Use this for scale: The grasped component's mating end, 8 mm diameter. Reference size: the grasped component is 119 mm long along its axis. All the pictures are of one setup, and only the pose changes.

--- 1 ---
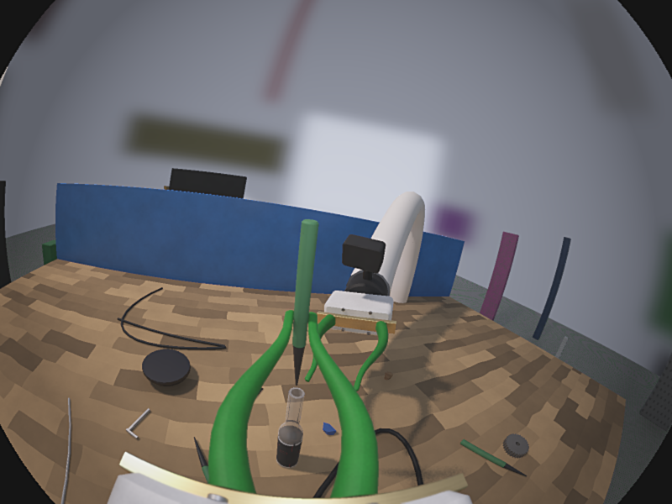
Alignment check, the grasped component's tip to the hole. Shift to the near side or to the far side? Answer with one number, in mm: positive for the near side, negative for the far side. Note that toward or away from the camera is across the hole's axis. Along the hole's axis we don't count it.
-3

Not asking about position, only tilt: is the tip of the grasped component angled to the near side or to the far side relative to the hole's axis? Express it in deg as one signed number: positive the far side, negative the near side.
6.4
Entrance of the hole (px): (296, 392)
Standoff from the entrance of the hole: 12 mm

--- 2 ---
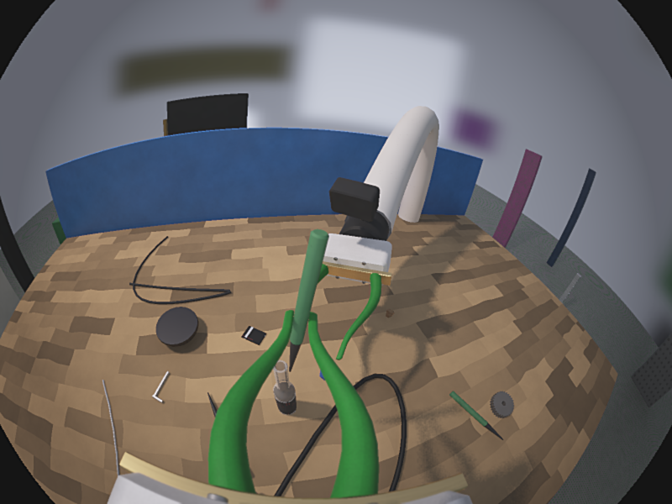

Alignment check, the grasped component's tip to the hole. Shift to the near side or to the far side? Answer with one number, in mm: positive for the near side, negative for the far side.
-10

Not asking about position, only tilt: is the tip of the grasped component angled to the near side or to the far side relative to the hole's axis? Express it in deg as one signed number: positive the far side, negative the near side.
-3.6
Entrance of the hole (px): (280, 366)
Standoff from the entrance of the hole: 10 mm

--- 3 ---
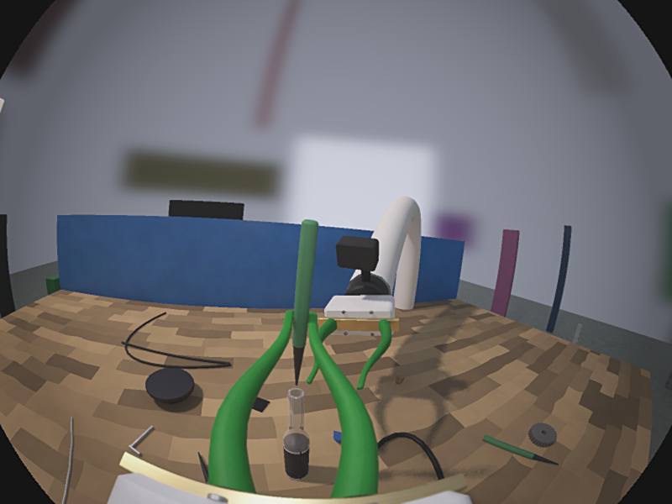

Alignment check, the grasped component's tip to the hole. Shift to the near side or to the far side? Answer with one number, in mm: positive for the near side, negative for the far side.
4

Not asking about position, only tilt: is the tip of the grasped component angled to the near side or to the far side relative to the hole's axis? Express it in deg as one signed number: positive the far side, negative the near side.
11.7
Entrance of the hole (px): (296, 392)
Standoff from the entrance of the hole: 5 mm

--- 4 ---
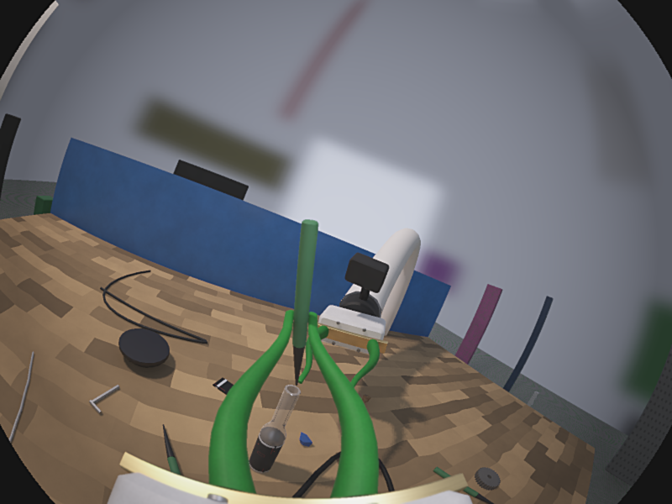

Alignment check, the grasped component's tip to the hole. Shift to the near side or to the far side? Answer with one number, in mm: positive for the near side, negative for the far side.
-1

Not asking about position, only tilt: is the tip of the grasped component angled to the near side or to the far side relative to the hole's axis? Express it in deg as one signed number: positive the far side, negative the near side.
15.7
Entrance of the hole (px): (292, 389)
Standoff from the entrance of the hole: 7 mm

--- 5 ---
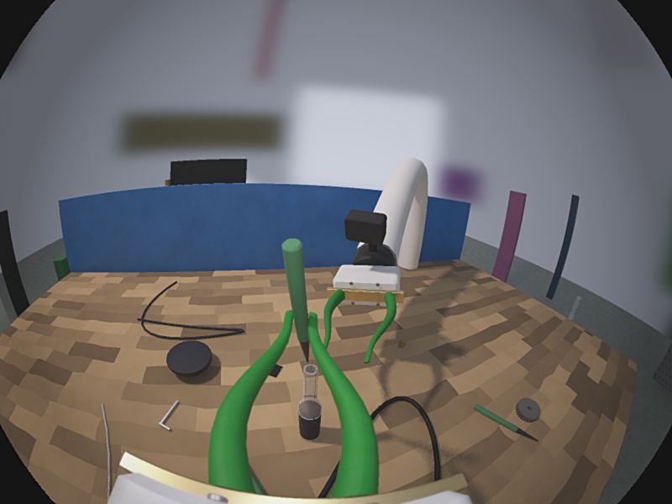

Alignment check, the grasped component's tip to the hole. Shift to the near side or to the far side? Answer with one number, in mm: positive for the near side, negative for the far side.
0

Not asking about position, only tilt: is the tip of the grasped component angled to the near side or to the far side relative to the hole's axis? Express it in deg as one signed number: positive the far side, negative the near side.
21.3
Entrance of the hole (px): (310, 369)
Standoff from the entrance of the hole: 9 mm

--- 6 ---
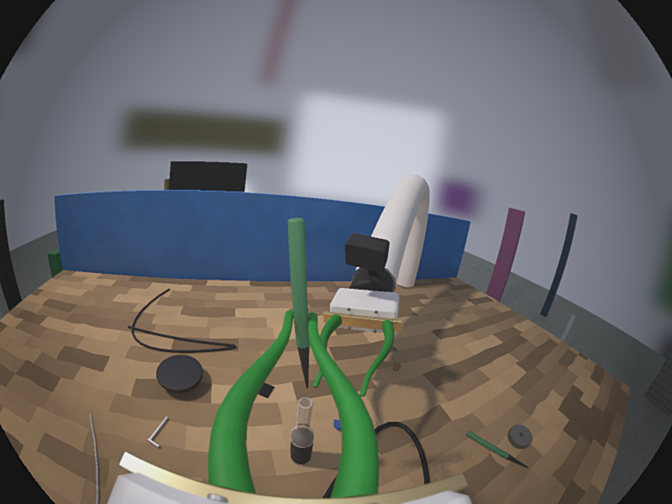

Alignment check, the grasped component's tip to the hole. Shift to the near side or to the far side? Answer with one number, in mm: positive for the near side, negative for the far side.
-5

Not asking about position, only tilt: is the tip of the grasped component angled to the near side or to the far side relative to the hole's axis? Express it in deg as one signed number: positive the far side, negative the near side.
-0.8
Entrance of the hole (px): (305, 402)
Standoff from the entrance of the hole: 26 mm

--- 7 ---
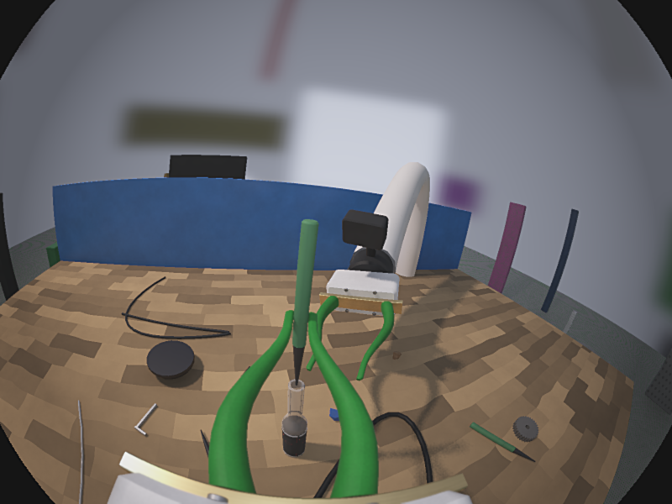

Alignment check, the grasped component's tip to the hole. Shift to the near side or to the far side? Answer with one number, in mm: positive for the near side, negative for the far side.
0

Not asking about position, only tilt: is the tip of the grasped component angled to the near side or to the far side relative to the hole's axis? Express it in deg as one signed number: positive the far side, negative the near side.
0.0
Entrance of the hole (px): (296, 385)
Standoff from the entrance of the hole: 0 mm

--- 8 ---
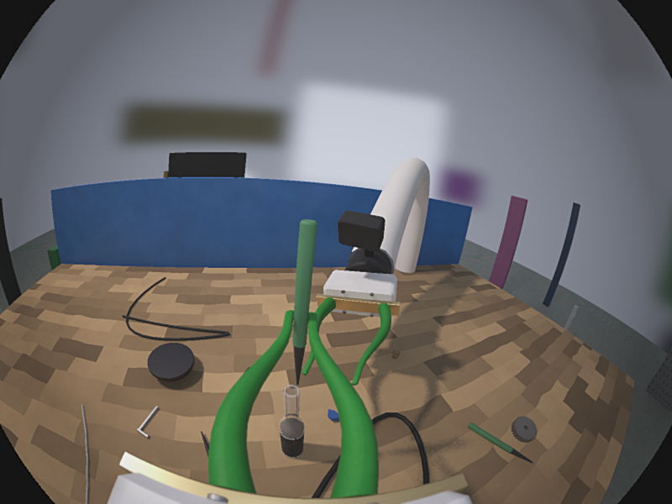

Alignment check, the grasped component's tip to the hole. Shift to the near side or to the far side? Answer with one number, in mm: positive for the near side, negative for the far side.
2

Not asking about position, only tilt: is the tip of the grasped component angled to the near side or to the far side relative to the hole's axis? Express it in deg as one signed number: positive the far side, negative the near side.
-0.9
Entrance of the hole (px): (291, 390)
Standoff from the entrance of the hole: 5 mm
